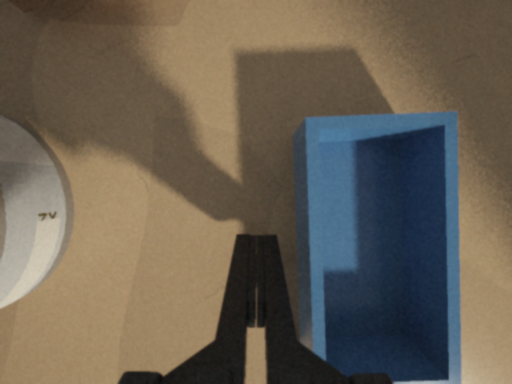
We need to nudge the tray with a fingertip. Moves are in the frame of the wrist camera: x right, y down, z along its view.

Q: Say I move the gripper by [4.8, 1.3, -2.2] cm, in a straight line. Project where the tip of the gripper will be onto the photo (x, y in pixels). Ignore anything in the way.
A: [419, 308]

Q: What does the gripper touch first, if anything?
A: The tray

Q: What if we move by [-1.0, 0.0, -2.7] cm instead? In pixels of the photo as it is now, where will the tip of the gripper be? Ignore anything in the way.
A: [219, 267]

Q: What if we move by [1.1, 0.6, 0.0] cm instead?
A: [285, 262]

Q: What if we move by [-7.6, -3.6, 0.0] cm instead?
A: [53, 151]
